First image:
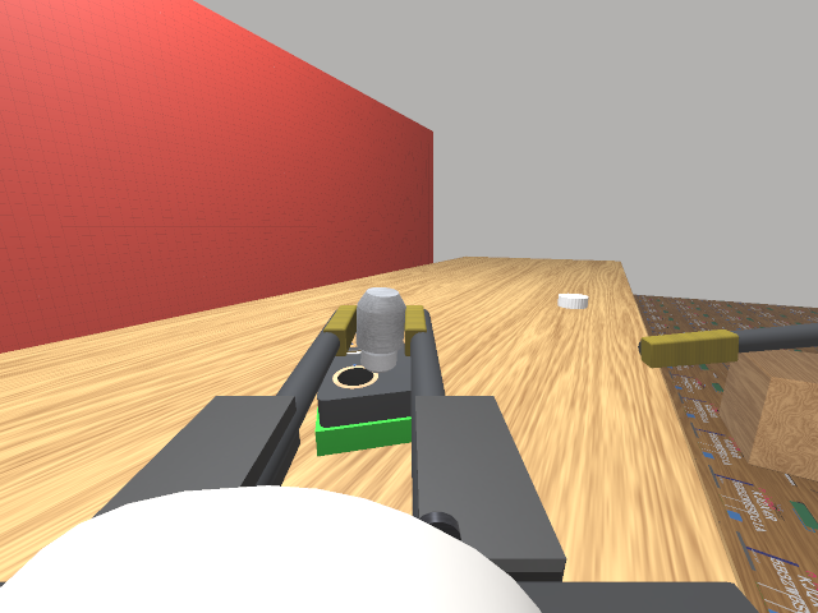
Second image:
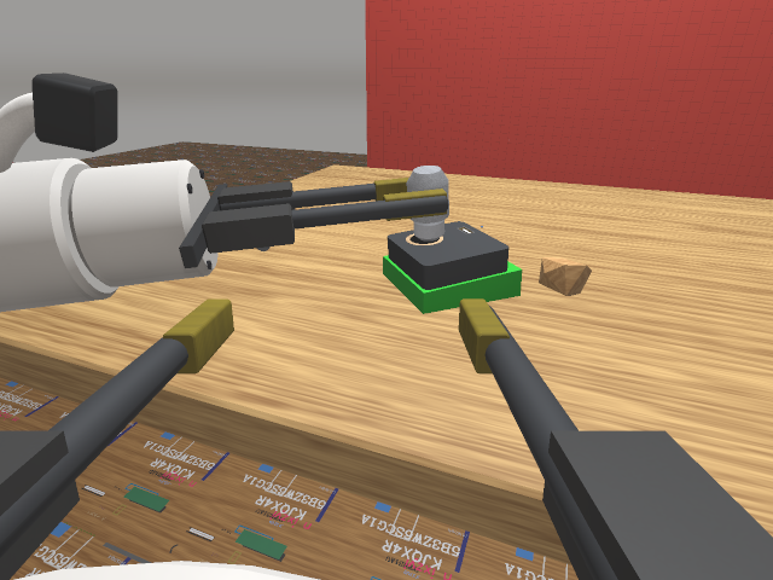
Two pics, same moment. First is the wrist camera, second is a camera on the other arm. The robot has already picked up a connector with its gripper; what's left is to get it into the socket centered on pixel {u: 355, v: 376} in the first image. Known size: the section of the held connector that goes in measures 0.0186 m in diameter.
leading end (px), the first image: (378, 366)
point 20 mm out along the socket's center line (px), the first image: (353, 341)
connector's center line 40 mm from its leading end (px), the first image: (382, 294)
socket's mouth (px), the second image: (424, 238)
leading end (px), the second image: (429, 236)
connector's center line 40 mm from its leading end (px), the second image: (427, 171)
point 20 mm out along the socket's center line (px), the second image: (423, 208)
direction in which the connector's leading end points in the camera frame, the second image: [0.08, 0.84, 0.54]
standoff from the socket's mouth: 5.6 mm
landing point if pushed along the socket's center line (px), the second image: (429, 245)
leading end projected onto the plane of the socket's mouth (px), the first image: (378, 376)
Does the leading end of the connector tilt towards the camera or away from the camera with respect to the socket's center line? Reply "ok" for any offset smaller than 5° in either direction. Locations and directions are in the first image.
ok
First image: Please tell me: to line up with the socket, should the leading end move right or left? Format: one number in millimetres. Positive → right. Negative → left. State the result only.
-12.0
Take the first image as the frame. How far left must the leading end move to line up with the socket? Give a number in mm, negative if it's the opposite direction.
12.0
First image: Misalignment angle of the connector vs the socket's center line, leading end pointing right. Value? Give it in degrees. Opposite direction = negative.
-4.3
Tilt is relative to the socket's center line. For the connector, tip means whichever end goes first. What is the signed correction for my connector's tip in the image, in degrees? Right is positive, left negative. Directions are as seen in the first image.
4.3°
